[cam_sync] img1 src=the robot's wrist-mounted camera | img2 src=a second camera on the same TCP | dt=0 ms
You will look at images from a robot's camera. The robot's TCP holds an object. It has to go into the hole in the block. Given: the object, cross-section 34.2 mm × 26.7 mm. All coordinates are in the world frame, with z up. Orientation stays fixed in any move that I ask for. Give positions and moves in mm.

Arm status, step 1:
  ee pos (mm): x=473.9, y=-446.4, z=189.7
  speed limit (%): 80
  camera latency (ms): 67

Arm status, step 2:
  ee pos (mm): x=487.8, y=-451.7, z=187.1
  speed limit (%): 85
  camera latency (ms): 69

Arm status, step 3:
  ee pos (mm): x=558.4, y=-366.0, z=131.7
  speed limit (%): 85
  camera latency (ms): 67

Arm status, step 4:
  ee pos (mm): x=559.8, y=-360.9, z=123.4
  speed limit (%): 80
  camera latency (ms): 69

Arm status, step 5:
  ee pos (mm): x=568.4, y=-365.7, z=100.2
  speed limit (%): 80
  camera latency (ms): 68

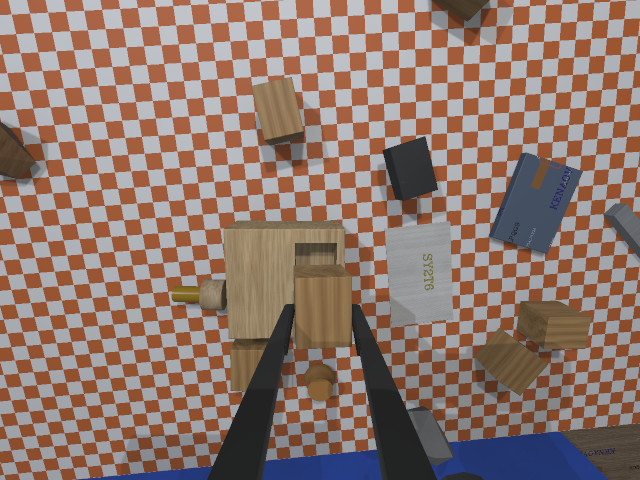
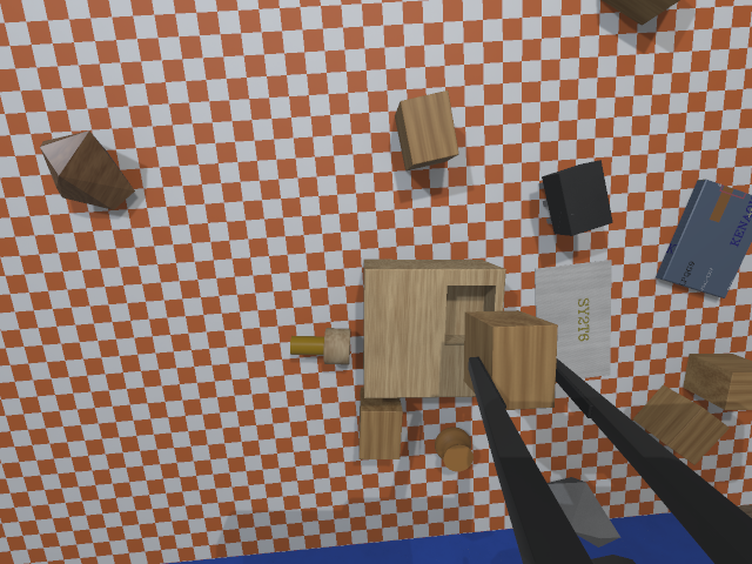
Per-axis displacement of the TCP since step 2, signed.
x=80.6, y=86.0, z=-86.9

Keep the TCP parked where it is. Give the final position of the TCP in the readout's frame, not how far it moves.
x=568.4, y=-365.7, z=100.2
